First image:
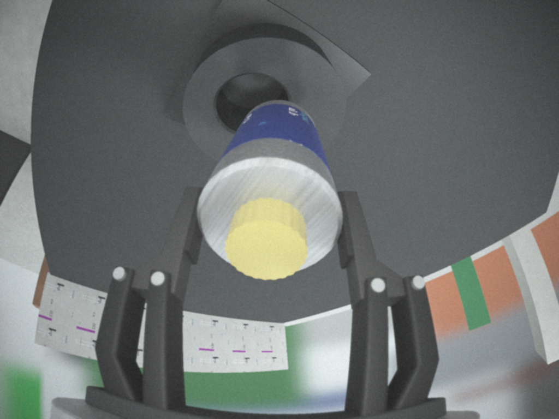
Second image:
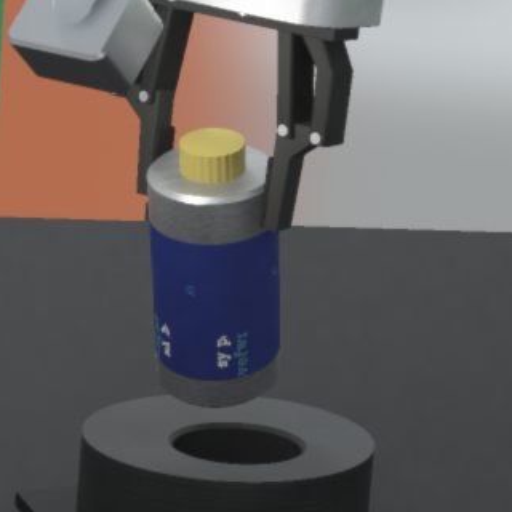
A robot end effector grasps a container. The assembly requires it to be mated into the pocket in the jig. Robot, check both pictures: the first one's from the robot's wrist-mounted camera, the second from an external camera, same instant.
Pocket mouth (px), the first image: (252, 107)
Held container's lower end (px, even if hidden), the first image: (278, 136)
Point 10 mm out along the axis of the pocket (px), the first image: (252, 115)
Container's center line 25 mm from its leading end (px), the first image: (276, 149)
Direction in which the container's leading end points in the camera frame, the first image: [0.03, -0.57, 0.82]
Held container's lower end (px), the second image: (219, 373)
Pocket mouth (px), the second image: (237, 442)
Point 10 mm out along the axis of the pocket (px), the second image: (239, 419)
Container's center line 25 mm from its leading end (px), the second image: (217, 325)
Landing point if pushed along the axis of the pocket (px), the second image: (214, 429)
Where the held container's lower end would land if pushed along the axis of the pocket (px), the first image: (276, 116)
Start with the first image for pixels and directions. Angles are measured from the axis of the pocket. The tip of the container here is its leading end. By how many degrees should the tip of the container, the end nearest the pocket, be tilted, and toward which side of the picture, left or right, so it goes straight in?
6° to the left
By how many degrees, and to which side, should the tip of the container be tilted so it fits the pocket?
6° to the left
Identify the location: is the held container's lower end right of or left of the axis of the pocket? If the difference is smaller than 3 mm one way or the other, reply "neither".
Right
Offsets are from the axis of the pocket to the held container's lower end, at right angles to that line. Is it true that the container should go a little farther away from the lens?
No
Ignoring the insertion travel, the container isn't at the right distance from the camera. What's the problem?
It's too far from the camera.
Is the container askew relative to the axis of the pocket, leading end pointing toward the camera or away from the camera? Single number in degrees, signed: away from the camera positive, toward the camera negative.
+21
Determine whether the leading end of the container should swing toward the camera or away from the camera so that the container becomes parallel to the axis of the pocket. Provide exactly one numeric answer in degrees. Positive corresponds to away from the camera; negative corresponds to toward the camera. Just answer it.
-21
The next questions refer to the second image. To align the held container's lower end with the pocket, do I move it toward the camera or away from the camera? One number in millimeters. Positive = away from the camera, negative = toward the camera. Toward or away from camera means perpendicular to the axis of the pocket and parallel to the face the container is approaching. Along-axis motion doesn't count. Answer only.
-16.8
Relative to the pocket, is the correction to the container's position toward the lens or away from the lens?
Toward the lens
